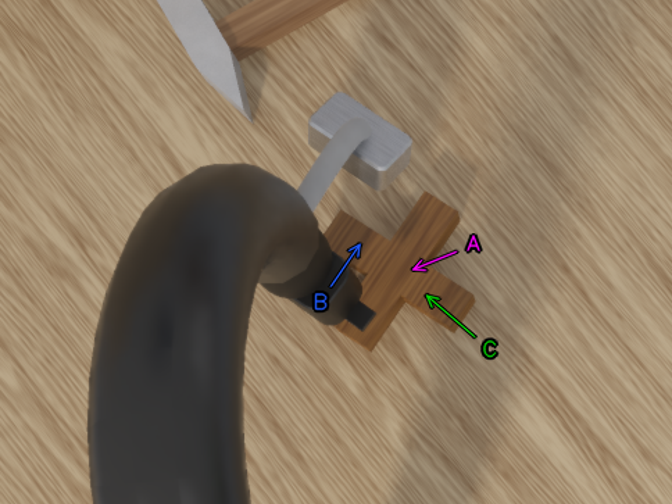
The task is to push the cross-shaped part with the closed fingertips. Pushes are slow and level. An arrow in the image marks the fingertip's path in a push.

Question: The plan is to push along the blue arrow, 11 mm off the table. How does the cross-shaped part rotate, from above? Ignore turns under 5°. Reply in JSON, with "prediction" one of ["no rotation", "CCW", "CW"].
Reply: {"prediction": "CW"}
